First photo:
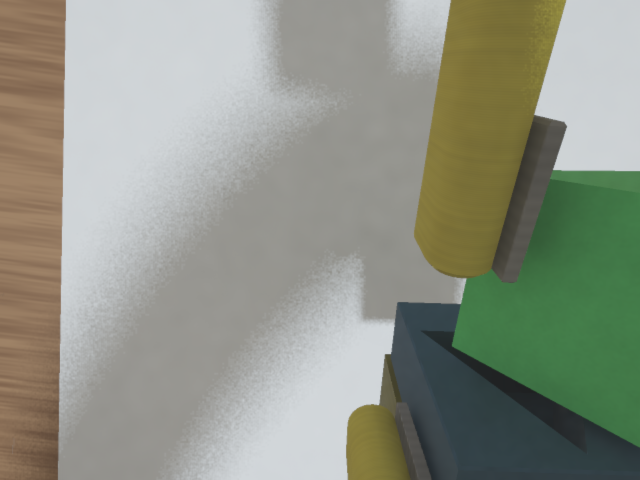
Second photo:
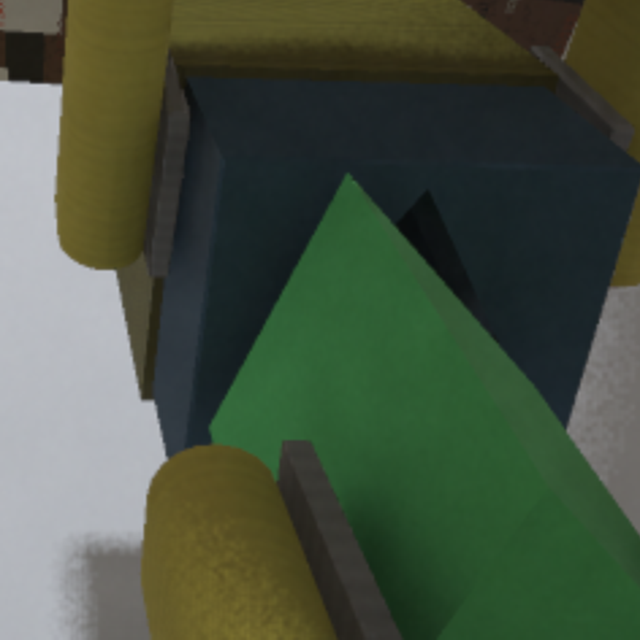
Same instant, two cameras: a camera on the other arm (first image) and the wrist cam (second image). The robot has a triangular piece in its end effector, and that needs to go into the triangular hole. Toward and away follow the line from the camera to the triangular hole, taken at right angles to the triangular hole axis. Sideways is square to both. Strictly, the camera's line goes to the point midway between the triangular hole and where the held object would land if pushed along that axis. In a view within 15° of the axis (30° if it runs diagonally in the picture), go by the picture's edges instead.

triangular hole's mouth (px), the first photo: [518, 362]
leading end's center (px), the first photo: [557, 369]
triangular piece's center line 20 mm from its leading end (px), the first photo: [589, 280]
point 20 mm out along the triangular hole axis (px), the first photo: [541, 280]
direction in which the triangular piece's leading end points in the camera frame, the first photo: [-0.04, 0.93, 0.36]
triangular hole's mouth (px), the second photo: [392, 354]
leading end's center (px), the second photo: [362, 334]
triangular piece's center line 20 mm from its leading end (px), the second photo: [441, 488]
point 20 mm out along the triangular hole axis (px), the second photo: [479, 507]
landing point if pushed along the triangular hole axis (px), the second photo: [354, 319]
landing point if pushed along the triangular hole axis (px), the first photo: [554, 378]
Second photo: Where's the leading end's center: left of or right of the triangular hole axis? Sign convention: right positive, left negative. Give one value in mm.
-1.8
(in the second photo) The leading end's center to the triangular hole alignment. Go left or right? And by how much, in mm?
1.8 mm right
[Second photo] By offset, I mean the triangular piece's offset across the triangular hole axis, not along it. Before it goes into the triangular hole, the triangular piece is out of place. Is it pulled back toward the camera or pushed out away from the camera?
Pulled back
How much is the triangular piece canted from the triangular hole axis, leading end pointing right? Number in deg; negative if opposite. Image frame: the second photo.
1
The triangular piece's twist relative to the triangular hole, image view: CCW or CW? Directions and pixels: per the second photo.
CCW
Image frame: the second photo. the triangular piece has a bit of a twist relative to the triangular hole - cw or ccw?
ccw
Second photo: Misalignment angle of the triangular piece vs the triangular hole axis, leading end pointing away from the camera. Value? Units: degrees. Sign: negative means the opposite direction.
1
